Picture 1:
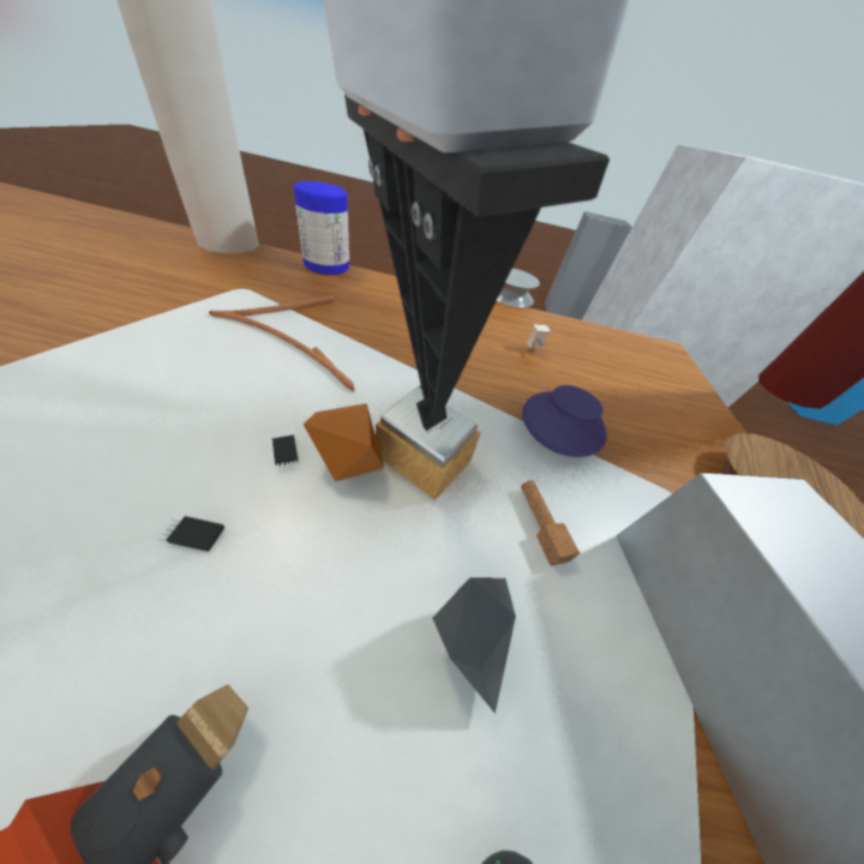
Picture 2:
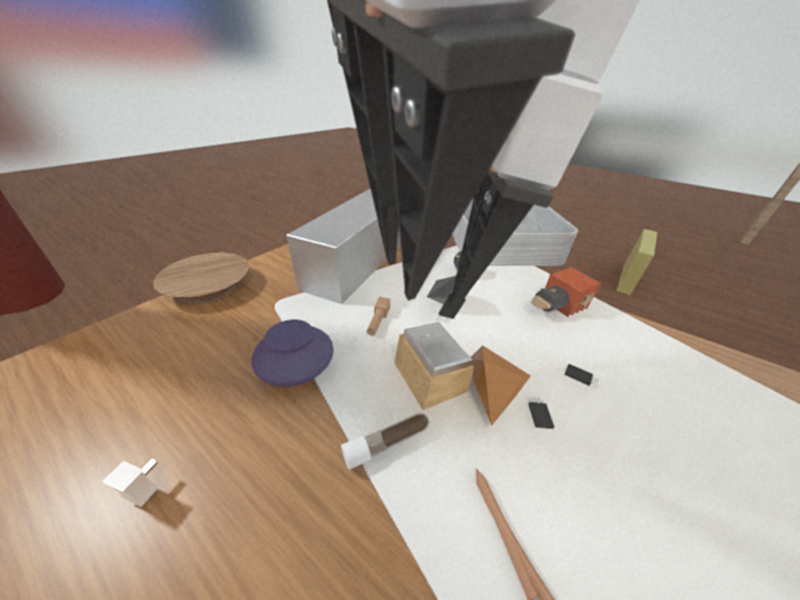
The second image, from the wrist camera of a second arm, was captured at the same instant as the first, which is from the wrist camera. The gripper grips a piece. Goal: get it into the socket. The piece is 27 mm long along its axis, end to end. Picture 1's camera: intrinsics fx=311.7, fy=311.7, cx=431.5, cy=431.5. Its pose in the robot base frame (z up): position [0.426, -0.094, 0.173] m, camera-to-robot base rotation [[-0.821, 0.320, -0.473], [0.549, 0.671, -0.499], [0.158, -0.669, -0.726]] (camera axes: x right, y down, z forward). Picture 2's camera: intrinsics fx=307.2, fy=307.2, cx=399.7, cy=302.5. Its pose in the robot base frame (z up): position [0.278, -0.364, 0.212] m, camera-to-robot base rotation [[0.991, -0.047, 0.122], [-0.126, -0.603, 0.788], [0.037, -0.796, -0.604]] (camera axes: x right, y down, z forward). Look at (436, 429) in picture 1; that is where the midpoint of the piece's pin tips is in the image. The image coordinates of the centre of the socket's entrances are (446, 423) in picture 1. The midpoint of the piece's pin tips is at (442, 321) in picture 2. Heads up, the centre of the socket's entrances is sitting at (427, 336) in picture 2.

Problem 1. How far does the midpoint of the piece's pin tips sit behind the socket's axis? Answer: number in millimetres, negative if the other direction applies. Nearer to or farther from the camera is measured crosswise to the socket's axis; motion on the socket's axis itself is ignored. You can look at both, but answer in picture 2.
11

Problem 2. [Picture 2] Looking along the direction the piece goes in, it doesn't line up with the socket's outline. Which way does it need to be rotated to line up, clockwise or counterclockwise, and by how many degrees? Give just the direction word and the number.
counterclockwise 19

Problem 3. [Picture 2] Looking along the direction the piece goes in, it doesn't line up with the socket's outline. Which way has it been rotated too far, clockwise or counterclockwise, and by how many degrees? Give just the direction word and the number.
clockwise 19

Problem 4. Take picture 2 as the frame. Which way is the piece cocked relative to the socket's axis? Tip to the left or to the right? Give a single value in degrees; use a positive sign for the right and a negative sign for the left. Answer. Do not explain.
-14

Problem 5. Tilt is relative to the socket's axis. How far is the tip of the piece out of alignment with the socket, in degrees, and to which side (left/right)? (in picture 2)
14 degrees, left

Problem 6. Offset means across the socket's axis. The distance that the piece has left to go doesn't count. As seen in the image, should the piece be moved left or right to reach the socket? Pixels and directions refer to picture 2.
Left

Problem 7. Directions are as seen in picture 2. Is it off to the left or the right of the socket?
right
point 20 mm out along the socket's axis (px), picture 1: (450, 400)
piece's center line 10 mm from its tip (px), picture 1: (434, 418)
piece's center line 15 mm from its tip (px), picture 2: (450, 308)
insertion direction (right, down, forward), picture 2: [-0.14, 0.82, 0.56]
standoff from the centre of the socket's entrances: 10 mm
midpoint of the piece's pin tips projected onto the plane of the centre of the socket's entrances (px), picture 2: (439, 331)
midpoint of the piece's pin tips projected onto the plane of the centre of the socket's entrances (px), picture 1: (434, 439)

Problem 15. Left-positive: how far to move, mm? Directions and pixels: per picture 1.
-5 mm
